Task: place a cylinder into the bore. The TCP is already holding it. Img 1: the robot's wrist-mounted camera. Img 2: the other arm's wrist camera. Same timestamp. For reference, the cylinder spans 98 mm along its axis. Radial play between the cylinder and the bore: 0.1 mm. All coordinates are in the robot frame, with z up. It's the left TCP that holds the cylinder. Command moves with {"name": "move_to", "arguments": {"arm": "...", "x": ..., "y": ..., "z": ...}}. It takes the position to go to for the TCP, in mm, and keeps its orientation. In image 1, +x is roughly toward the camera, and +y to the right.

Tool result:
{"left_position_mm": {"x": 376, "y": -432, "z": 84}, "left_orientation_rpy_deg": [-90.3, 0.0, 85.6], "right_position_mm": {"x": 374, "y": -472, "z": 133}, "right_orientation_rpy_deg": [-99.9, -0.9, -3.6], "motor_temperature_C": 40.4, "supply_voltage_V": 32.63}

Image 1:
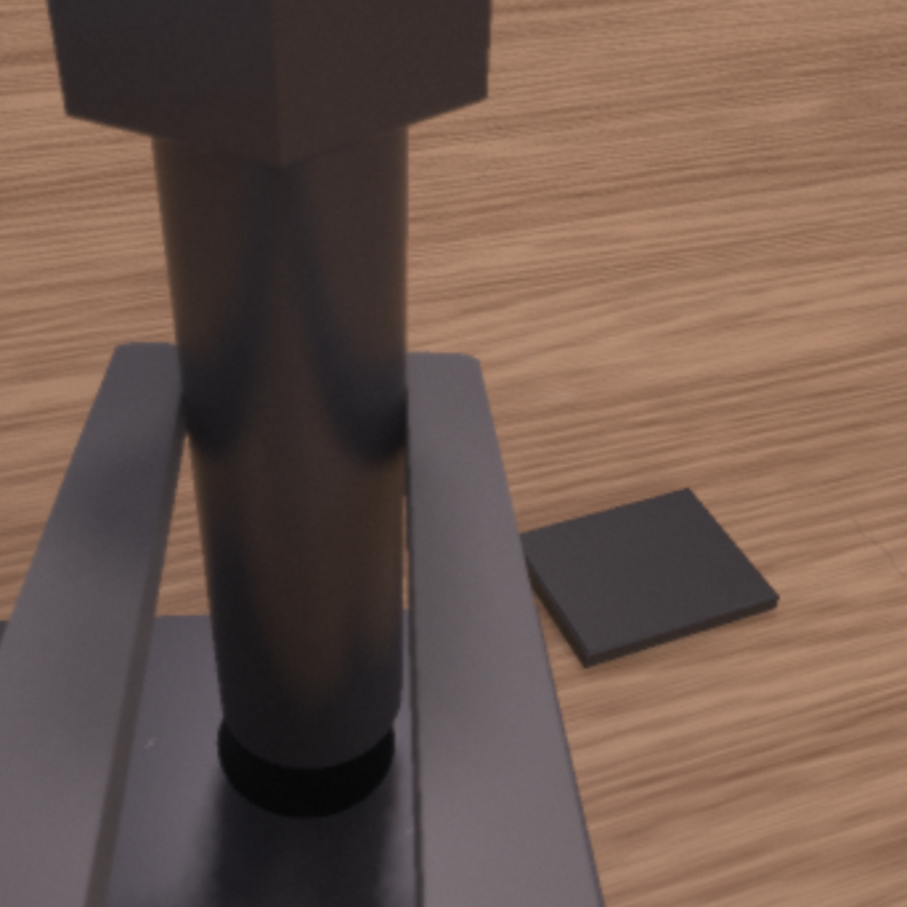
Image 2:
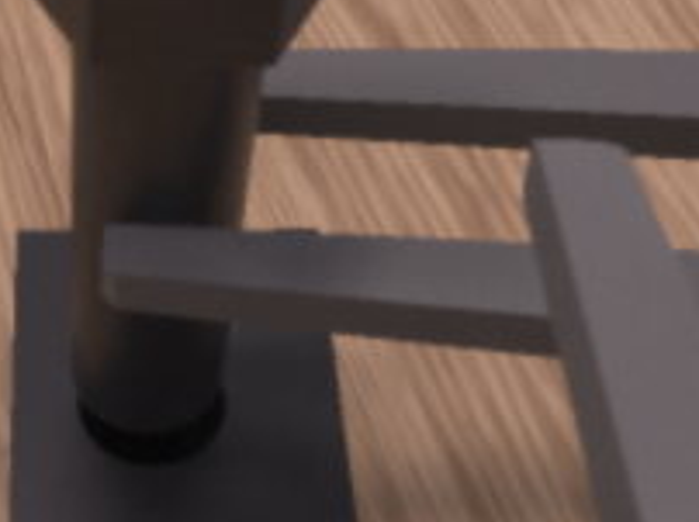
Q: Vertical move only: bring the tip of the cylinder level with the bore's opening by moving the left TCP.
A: {"name": "move_to", "arguments": {"arm": "left", "x": 376, "y": -432, "z": 77}}

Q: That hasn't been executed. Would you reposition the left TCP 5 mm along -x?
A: {"name": "move_to", "arguments": {"arm": "left", "x": 371, "y": -432, "z": 84}}

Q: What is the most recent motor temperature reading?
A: 40.4 C
